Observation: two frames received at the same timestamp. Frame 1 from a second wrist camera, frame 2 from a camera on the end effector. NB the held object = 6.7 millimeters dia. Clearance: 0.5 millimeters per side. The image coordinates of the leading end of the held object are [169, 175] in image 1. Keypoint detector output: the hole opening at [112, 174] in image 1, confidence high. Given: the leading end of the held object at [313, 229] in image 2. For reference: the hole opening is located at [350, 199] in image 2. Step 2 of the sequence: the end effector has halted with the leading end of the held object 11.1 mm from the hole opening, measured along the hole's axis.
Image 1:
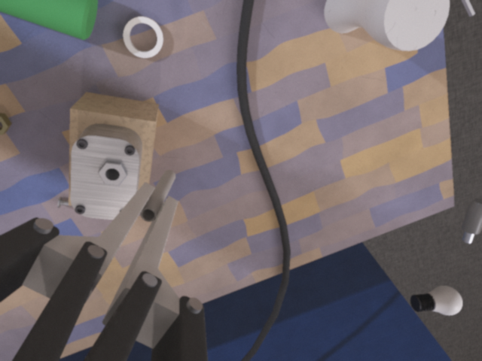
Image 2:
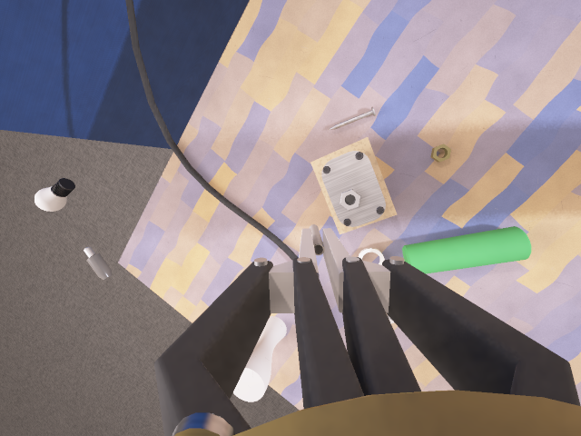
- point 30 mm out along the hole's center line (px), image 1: [102, 202]
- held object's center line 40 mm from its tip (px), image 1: [152, 207]
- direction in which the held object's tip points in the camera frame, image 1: [0.00, -0.34, 0.94]
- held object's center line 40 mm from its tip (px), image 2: [317, 245]
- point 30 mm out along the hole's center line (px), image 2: [349, 205]
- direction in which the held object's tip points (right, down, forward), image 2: [0.03, -0.19, 0.98]
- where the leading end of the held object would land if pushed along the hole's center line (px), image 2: [315, 225]
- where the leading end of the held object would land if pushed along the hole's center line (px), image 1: [169, 167]
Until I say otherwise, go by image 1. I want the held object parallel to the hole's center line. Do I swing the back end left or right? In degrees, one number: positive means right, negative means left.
10
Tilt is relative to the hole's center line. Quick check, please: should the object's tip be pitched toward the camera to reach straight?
Yes
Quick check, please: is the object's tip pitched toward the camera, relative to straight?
No
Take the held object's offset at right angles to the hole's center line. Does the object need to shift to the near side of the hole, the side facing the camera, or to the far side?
far
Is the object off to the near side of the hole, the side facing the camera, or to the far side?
near
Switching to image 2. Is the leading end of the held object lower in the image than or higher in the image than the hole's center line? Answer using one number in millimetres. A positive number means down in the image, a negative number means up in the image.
20.2
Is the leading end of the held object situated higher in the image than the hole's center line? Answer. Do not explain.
no
